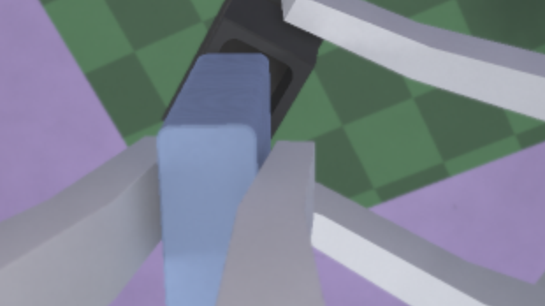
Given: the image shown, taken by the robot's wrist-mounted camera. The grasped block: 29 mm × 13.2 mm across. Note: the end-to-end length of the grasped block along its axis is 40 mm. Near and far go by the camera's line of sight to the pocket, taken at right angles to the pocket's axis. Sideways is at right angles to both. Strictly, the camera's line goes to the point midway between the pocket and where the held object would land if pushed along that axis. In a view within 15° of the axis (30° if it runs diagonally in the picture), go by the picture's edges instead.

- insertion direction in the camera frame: [0.00, -0.34, 0.94]
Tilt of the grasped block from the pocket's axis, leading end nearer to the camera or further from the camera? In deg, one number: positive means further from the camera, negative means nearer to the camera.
8.5
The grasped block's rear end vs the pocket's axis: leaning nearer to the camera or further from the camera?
nearer
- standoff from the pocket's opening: 2.7 mm
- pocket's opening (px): [227, 116]
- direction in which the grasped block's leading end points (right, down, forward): [-0.08, -0.22, 0.97]
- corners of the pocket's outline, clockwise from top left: [228, 33], [298, 70], [226, 192], [159, 160]
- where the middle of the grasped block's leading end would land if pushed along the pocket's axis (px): [237, 121]
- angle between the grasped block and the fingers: 8.8°
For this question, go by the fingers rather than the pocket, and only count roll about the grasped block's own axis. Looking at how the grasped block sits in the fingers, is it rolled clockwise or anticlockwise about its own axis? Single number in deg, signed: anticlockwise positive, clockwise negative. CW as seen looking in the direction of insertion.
0.7
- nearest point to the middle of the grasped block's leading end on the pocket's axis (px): [224, 122]
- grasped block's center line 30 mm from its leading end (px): [217, 196]
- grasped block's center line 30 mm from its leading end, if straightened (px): [201, 219]
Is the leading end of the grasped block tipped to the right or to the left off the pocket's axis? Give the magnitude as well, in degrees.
left, 1.9°
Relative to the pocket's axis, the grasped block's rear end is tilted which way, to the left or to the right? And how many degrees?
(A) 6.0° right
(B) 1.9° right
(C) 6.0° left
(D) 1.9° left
B
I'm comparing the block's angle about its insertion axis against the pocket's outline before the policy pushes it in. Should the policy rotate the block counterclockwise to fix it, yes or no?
No.
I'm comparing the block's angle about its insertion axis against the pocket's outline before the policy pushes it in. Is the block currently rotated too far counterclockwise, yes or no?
Yes.
